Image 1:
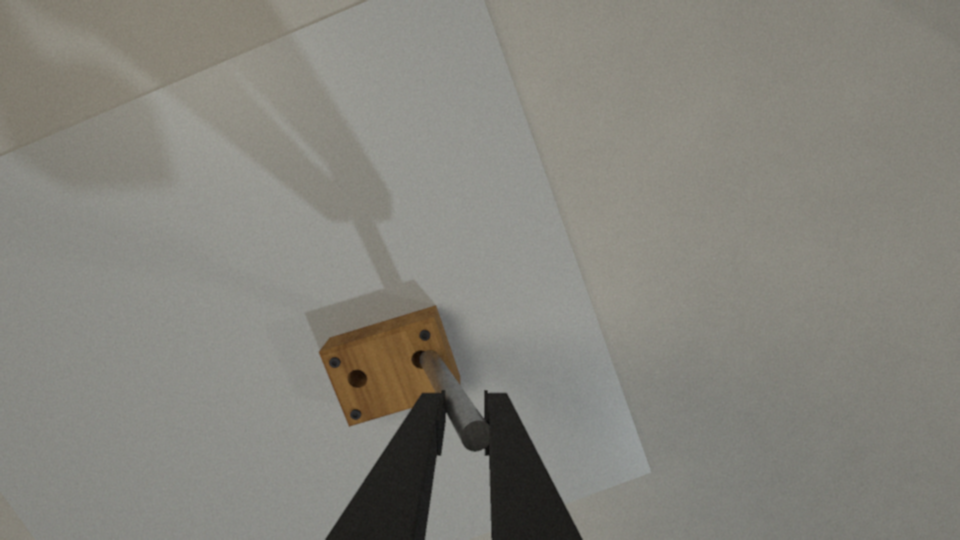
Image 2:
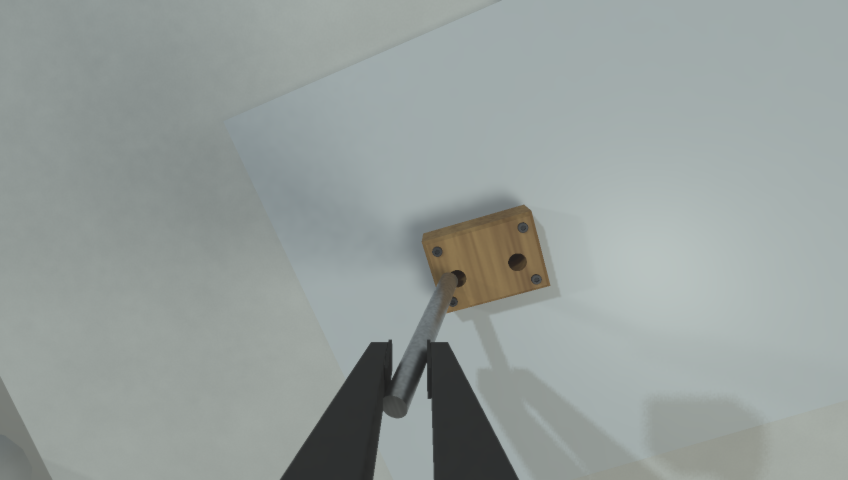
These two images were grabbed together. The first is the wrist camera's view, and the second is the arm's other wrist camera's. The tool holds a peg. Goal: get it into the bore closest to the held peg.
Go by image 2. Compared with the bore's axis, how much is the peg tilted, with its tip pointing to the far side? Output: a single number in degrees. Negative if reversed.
-7.4
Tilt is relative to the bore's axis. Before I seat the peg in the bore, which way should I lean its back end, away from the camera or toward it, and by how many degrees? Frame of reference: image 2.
Toward the camera, by 7.4 degrees.
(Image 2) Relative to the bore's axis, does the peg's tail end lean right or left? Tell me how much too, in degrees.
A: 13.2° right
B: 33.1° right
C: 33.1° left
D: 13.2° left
D
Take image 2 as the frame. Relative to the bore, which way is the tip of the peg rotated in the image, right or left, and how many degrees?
Right, 13.2 degrees
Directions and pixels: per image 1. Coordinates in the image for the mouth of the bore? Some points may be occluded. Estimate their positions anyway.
(421, 359)
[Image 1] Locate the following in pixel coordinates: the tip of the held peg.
(429, 359)
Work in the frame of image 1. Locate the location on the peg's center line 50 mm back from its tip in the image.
(455, 401)
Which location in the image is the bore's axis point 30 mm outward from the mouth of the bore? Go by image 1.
(414, 394)
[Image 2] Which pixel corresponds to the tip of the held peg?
(449, 280)
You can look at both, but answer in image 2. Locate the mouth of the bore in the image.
(457, 278)
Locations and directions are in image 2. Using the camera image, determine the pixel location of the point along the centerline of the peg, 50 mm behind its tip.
(418, 350)
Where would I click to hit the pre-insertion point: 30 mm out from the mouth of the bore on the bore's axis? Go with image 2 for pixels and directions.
(460, 305)
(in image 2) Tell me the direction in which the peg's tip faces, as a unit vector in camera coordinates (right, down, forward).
[0.25, -0.35, 0.90]
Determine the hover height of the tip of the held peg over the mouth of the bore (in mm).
1.2 mm
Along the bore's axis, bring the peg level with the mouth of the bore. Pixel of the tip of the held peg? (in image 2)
(449, 279)
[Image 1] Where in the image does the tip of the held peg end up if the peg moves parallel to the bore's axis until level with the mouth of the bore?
(429, 358)
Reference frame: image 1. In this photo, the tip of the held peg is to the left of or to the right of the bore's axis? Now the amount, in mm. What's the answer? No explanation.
right, 3.3 mm
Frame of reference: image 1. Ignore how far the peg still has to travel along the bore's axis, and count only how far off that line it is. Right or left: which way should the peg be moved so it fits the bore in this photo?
left
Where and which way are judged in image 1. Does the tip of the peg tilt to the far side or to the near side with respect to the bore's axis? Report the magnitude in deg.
far side, 10.8°
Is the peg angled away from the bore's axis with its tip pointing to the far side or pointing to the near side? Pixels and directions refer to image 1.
far side
